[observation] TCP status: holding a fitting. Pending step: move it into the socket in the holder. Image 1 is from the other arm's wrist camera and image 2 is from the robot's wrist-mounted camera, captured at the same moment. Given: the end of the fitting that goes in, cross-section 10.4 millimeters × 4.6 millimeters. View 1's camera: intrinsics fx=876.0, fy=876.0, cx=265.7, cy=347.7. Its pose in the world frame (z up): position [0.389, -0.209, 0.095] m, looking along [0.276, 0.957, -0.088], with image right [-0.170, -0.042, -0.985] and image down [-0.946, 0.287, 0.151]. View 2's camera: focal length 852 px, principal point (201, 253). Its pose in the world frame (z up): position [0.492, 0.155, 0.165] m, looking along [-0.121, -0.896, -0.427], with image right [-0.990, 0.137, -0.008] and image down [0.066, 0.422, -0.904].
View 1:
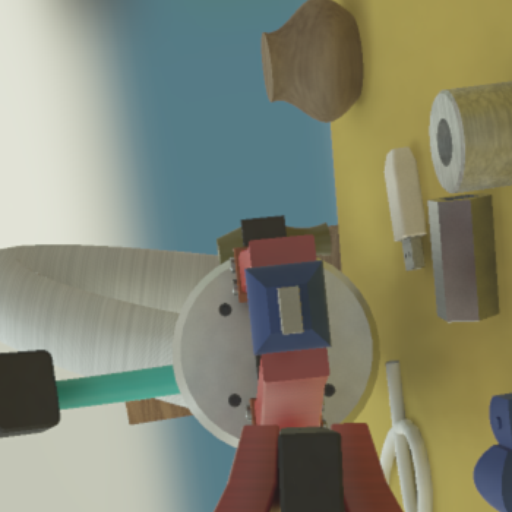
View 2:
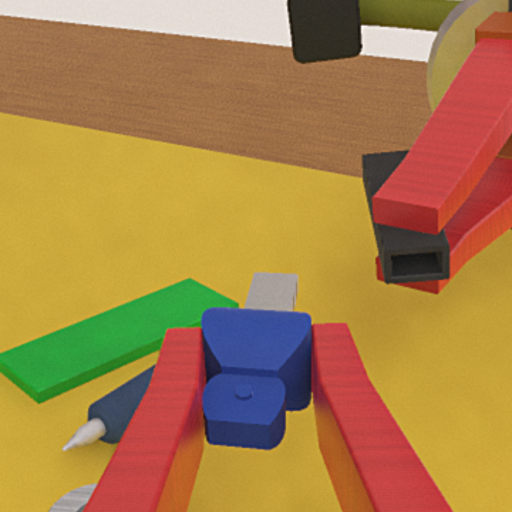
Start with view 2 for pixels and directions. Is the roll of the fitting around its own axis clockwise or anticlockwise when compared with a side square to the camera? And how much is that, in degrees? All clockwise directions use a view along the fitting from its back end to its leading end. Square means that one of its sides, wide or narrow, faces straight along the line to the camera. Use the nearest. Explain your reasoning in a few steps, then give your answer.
Across its leading end, its midline runs from (256, 279) to (297, 281)
Square to the camera, that would run from (256, 275) to (296, 285)
So it's rolled about 13° anticlockwise
Answer: Anticlockwise, 13°
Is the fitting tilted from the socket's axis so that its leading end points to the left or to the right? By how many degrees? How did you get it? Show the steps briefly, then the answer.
Leading end at (276, 280)
50 mm back along its center line: (242, 420)
If it were straight, that would be at (278, 422)
The difference has a component of 35.7 px to the left
At about 5.2 px/mm, that's 35.7 / 5.2 = 6.9 mm
Its back end leans asin(6.9 / 50) = 8° that way, so its leading end points to the right
Answer: Right, 8°
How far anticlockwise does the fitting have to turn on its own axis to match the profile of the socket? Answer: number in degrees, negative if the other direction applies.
4
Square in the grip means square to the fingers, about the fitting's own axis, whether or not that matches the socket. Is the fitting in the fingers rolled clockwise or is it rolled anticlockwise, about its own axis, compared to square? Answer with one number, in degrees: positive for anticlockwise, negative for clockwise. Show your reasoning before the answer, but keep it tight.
Across its leading end, its midline runs from (256, 279) to (297, 281)
Square in the fingers, that would run from (255, 279) to (297, 281)
So it's rolled about 0°
Answer: 0
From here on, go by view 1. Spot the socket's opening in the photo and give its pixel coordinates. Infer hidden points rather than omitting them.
(303, 463)
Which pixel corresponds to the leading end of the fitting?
(290, 310)
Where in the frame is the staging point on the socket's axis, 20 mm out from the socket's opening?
(302, 458)
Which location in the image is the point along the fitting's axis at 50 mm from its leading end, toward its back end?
(286, 306)
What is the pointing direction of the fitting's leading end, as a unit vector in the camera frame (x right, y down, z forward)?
[0.00, 0.07, -1.00]
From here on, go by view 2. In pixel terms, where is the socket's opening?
(416, 265)
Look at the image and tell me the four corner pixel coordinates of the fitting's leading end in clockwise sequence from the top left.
(255, 272), (296, 274), (297, 289), (256, 287)
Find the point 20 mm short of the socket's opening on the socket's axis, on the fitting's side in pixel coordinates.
(430, 312)
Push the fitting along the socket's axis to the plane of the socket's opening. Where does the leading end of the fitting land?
(276, 271)
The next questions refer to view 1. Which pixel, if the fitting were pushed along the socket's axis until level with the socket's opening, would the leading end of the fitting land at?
(290, 308)
